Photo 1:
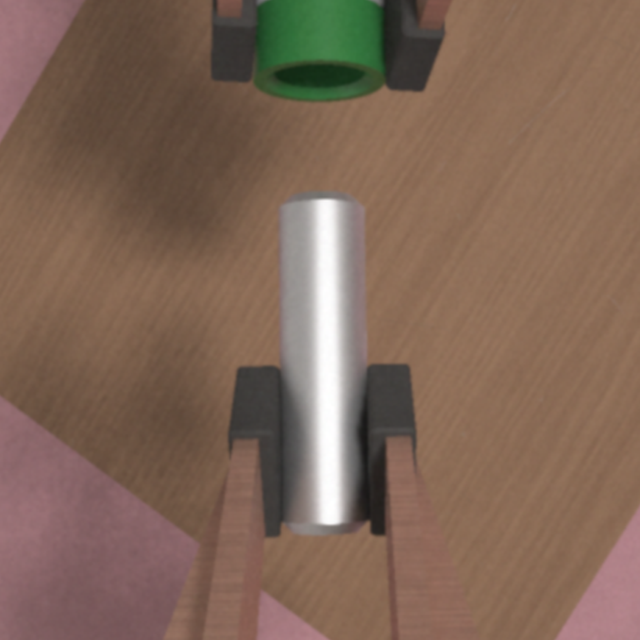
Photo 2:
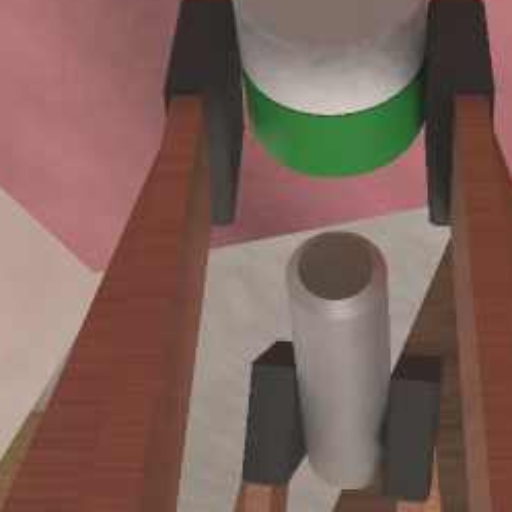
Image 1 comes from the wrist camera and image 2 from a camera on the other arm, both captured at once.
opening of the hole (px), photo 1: (319, 82)
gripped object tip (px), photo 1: (321, 197)
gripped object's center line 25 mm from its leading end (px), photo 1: (323, 350)
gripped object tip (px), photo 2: (335, 266)
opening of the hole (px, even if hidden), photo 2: (337, 104)
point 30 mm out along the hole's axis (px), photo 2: (346, 236)
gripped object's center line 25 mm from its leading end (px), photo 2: (343, 361)
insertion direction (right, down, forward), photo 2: [-0.03, -0.73, -0.68]
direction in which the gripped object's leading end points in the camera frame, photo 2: [-0.03, -0.73, -0.68]
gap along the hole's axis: 22.7 mm
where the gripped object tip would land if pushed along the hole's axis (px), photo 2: (327, 165)
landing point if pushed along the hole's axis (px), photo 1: (319, 63)
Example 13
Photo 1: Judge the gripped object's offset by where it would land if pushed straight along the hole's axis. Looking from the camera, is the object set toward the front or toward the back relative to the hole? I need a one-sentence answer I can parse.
It is set toward the front.
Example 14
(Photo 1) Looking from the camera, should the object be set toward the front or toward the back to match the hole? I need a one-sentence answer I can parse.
It should be set toward the back.
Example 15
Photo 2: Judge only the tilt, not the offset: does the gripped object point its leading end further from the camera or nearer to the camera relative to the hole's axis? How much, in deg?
0°
